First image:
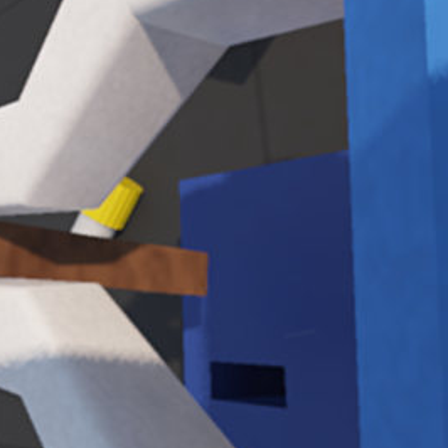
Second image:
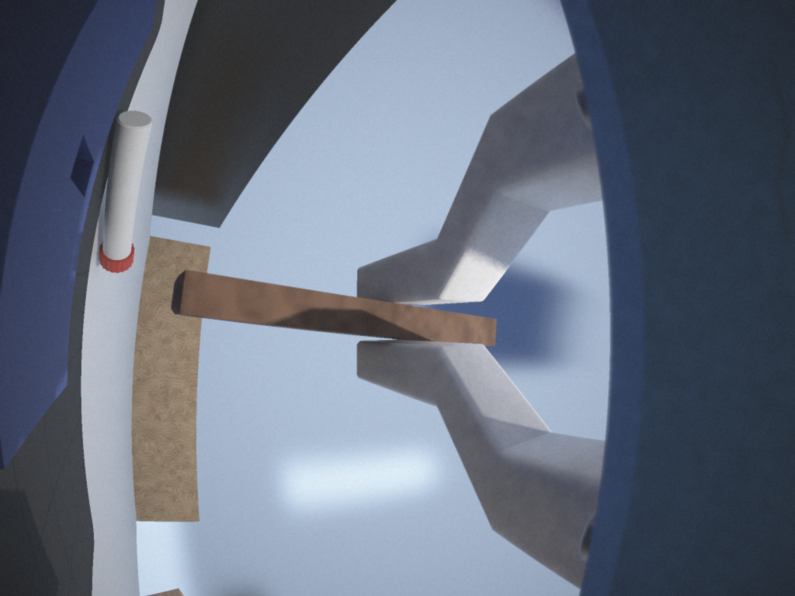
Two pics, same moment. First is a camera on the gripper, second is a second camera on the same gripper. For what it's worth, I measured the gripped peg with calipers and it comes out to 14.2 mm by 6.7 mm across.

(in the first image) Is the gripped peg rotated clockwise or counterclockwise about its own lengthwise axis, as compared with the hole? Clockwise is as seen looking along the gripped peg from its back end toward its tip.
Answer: clockwise
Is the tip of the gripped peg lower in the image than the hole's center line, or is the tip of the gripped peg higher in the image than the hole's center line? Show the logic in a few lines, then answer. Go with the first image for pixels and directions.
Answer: Tip at (172, 273), hole at (246, 383)
Gap along the axis ≈ 20.8 mm
Pushed straight in, it lands at (244, 282)
Its miss has a component of 101.5 px up in the image
Scale that way ≈ 5.6 px/mm
Offset = 101.5 / 5.6 = 18.1 mm
=> higher
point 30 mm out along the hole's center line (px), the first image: (135, 386)
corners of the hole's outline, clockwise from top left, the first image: (209, 360), (284, 366), (287, 408), (210, 399)
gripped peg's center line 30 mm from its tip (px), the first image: (38, 257)
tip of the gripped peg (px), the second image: (174, 293)
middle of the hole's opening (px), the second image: (83, 168)
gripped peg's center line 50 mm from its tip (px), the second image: (409, 324)
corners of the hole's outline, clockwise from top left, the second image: (83, 134), (94, 161), (84, 197), (70, 177)
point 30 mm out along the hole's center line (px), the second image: (241, 201)
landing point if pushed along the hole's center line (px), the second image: (60, 275)
